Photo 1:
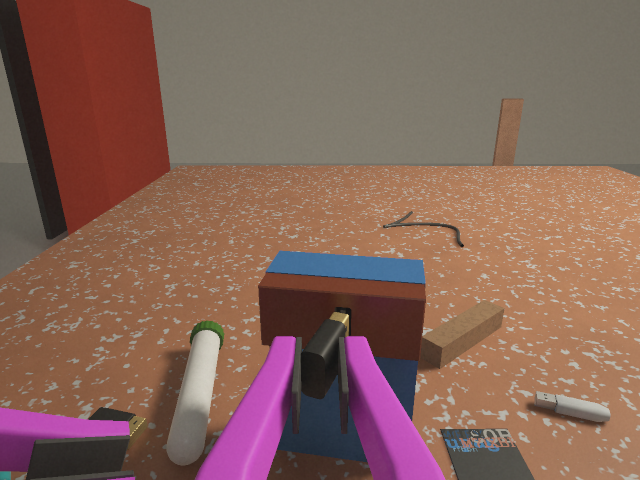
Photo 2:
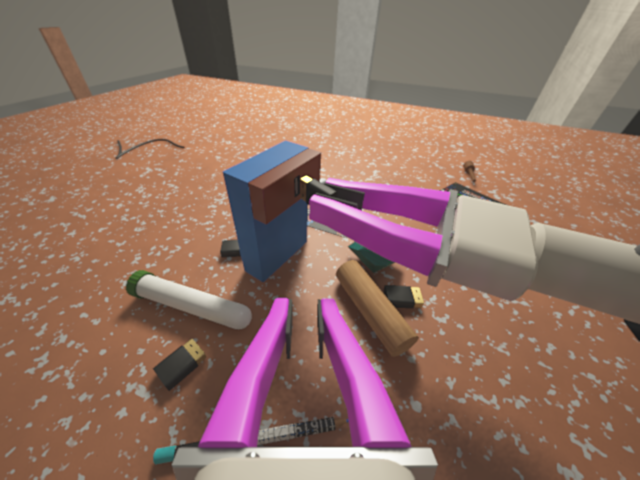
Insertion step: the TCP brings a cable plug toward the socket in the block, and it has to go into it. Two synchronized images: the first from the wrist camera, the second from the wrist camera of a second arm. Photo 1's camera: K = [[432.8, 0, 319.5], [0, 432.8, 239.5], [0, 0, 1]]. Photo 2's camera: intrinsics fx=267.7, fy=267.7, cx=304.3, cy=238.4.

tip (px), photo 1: [340, 331]
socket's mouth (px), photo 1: [342, 325]
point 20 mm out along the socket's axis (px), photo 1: [337, 350]
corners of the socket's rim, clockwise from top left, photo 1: [334, 306], [351, 308], [350, 343], [334, 342]
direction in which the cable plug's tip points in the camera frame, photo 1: [0.37, -0.34, 0.86]
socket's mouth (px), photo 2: [297, 186]
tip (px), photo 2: [303, 187]
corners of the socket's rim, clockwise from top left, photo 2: [294, 178], [299, 174], [300, 194], [294, 198]
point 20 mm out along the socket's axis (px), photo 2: [316, 193]
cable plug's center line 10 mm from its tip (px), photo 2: [311, 192]
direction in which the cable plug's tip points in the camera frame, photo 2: [-0.67, -0.50, 0.55]
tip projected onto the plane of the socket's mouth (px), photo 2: [297, 185]
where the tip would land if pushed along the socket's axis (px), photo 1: [342, 323]

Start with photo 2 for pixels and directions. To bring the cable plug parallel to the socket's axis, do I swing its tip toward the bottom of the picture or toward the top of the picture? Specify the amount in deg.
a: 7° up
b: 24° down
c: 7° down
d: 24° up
c

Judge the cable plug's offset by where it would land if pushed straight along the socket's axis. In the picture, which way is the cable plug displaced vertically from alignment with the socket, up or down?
Up

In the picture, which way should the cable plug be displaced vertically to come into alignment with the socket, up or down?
Down

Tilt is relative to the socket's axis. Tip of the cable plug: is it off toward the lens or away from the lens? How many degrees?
Away from the lens, 10°

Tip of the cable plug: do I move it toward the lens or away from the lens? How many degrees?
Toward the lens, 10°

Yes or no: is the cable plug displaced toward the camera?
Yes

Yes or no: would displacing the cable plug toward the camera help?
No
